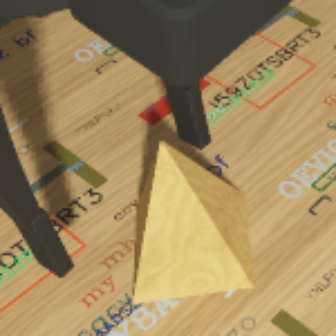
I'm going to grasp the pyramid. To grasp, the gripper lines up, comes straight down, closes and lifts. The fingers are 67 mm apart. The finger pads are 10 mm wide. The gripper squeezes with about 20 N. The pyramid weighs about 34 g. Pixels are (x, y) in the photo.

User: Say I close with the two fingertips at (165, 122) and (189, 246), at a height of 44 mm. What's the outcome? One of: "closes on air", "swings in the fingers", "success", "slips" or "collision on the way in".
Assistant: success
